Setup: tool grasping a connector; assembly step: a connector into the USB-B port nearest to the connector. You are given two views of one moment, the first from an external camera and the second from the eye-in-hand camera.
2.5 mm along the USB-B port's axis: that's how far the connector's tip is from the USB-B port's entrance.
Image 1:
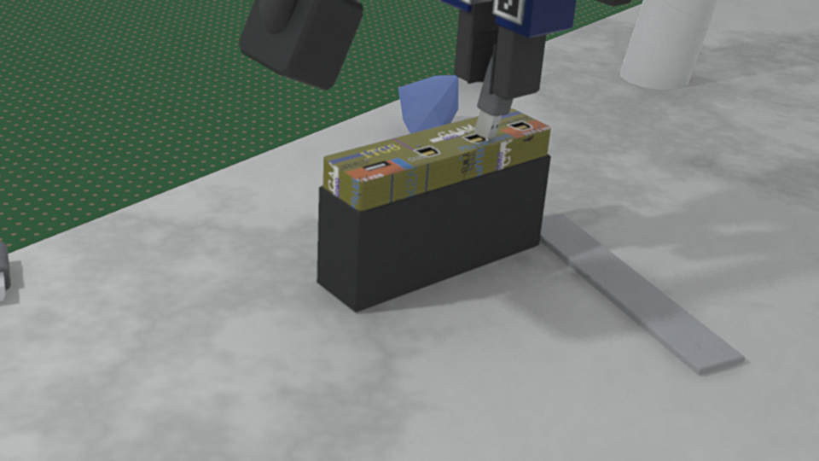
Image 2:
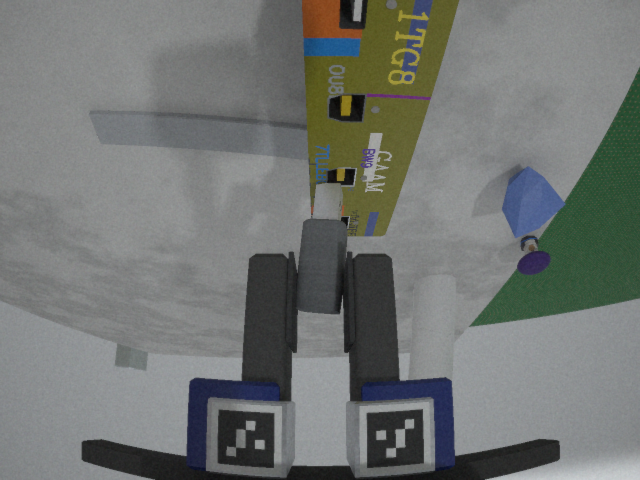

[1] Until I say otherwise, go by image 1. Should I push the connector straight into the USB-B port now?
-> No. Tilt the connector's tail end 10° to the left and 2° nearer to the camera, pivoting on its leading end. Roll it 8° clockwise, as seen from its tail end. Move the connector 4 mm to the left and 1 mm further from the camera. Then push it straight in.
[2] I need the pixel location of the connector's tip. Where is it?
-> (485, 134)
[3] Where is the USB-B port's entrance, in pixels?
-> (476, 138)
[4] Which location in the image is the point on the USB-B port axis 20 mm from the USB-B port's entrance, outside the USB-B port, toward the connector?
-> (480, 96)
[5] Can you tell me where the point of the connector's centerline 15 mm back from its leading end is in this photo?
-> (494, 104)
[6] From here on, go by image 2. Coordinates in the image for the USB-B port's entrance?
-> (340, 177)
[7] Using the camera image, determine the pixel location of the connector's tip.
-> (329, 188)
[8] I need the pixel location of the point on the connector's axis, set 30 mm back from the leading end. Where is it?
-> (320, 288)
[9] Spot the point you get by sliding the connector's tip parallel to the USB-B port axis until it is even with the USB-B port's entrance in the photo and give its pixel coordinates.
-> (329, 181)
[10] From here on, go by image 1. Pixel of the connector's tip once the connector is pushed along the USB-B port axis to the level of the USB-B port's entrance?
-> (484, 140)
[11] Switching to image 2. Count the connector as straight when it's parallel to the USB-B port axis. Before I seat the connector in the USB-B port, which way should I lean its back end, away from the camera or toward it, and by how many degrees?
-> Toward the camera, by 9 degrees.
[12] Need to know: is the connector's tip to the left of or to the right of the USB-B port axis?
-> Left
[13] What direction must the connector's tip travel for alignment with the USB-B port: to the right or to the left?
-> Right
